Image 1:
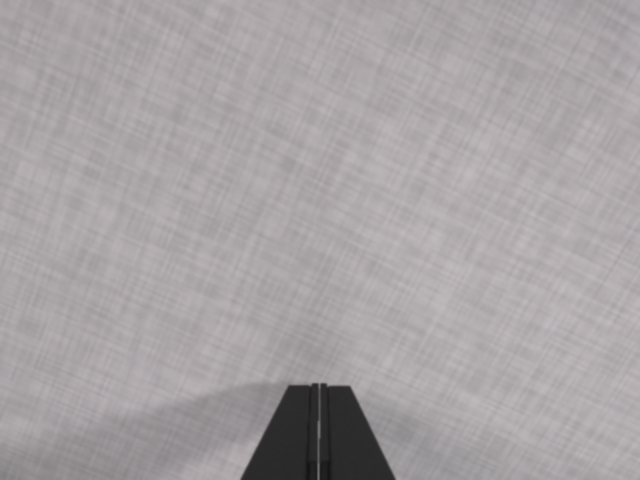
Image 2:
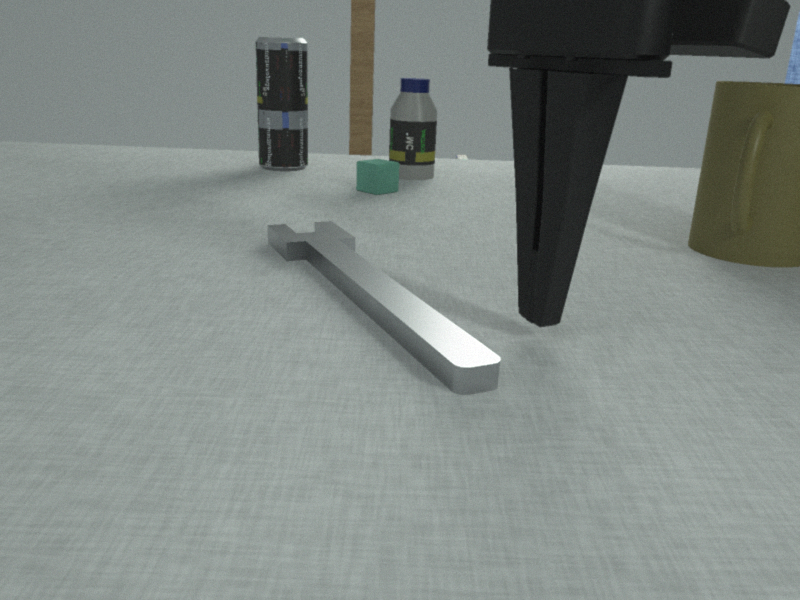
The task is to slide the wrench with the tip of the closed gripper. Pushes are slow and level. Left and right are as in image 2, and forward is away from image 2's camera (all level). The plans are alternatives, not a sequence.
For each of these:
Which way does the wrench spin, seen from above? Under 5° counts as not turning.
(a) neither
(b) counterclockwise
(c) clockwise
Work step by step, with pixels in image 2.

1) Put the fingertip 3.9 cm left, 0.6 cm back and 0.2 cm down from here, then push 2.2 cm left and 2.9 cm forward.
Center of mass: (358, 279)
Path: (457, 325) to (409, 303)
The line of the push goes through the center of mass.
That leaves almost no lever to turn it.
Answer: a

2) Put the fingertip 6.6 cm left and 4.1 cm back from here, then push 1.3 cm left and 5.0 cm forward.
Center of mass: (358, 279)
Path: (399, 350) to (373, 308)
Looking along the push, its line passes 0.3 cm left of the center of mass.
That leaves almost no lever to turn it.
Answer: a
